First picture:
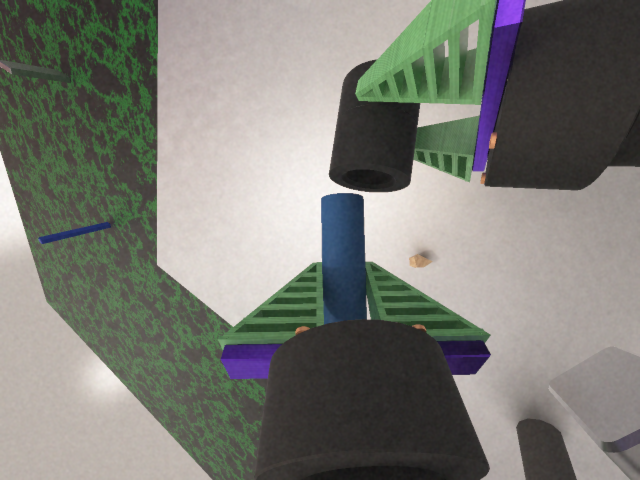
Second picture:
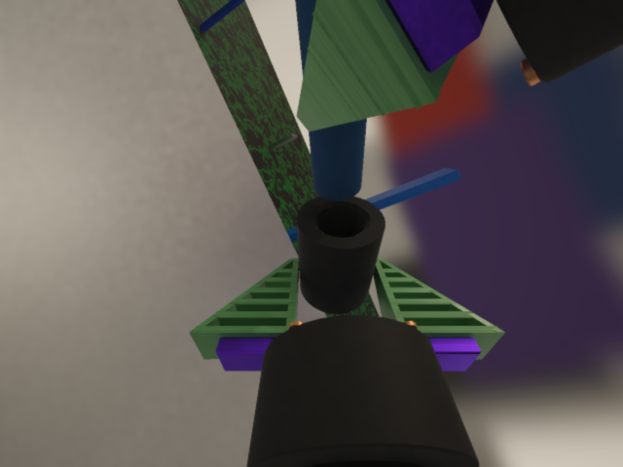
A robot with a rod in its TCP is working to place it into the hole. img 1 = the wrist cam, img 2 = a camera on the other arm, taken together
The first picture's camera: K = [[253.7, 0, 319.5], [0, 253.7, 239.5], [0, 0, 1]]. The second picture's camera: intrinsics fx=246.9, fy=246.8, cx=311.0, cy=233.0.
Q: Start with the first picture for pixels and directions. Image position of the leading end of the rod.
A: (342, 198)

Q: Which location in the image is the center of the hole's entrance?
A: (368, 180)

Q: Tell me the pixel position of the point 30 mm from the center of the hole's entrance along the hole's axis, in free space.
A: (359, 242)

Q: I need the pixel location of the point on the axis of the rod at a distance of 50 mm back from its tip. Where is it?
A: (344, 300)

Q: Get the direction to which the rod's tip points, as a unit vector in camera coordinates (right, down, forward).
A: [-0.01, -1.00, 0.08]

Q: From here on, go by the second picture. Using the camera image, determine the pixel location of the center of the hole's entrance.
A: (340, 217)

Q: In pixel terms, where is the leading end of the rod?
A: (337, 184)

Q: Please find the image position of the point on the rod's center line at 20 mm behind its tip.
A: (337, 143)

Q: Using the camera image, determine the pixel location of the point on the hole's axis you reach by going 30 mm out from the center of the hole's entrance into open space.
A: (347, 150)

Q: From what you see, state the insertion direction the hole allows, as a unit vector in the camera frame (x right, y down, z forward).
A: [0.00, 0.75, 0.66]

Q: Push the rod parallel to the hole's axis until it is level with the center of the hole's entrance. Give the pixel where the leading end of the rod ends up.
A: (336, 201)

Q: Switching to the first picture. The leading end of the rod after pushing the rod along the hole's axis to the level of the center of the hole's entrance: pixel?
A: (344, 181)

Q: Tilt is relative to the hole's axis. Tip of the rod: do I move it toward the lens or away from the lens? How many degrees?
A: Away from the lens, 1.5°

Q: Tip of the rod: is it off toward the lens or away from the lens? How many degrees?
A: Toward the lens, 1.5°

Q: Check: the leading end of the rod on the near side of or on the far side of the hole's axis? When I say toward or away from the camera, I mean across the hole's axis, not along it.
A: Far side

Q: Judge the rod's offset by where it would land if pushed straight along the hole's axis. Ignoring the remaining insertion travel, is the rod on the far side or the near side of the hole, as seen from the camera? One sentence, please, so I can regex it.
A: It is on the far side.

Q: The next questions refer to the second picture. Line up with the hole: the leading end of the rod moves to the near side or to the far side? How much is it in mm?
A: Near side, 12.4 mm

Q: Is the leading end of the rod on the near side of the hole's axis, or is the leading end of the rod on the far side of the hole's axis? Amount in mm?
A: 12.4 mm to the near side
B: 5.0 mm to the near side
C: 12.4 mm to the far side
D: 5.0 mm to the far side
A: C
